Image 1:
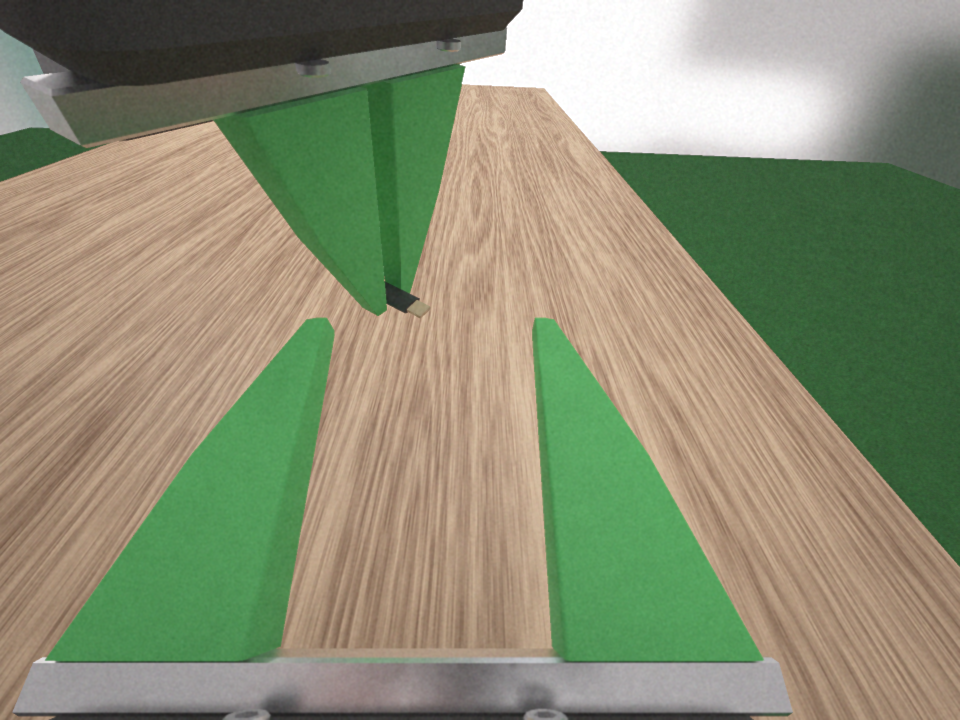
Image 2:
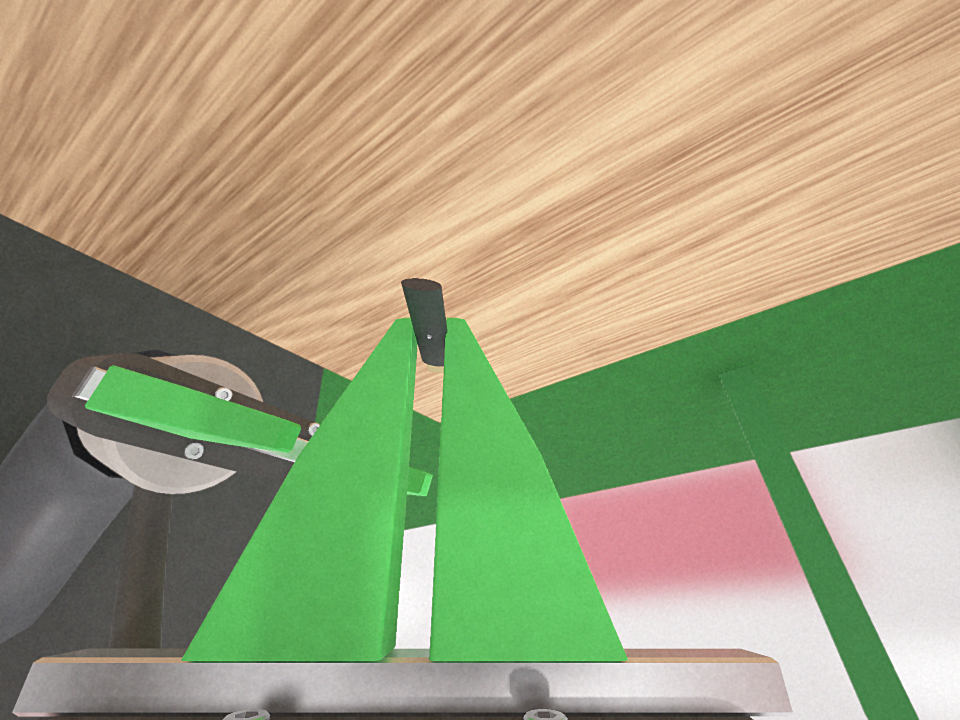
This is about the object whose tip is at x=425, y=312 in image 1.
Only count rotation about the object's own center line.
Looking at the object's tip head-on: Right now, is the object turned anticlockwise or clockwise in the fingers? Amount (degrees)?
anticlockwise, 8°
